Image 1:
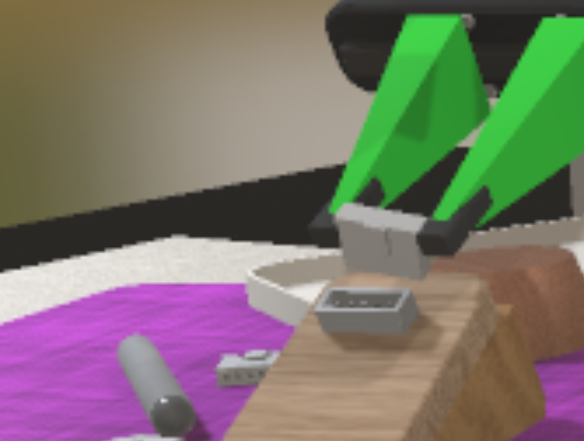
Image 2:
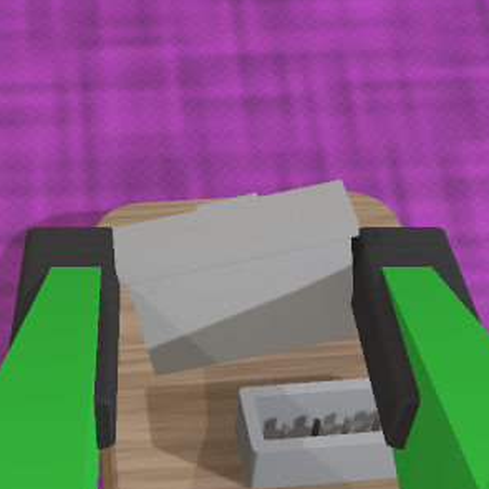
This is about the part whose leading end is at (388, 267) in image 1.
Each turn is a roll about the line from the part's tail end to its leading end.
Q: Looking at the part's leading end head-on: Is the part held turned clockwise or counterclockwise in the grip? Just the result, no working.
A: Clockwise
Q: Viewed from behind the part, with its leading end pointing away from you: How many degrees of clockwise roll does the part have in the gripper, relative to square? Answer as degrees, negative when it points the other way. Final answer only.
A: -5
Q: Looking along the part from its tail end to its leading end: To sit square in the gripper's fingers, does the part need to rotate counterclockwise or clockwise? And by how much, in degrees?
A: Clockwise, 5 deg
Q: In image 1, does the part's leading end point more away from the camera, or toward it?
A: Away
